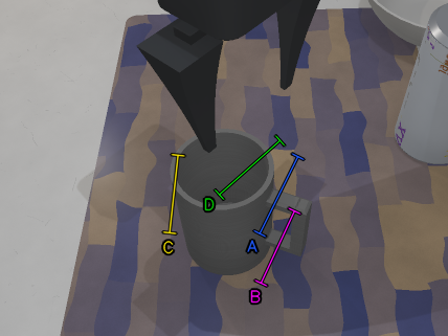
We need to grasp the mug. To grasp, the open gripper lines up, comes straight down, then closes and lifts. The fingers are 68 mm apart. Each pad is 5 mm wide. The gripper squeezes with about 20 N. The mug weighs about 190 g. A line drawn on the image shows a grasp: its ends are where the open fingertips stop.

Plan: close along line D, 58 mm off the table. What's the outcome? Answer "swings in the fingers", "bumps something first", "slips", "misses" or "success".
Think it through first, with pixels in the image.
Open fingertips: (219, 194) and (280, 140)
Way in: clear.
The fingers overlap it by 31 mm from their tips.
Width at the pads: 3 mm
Once gripped, the pads press on it head-on.
Weight: about 190 g
Center of mass: (233, 212), 32 mm horizontally from the middle of where it's gripped
The pads can hold that.
Answer: success
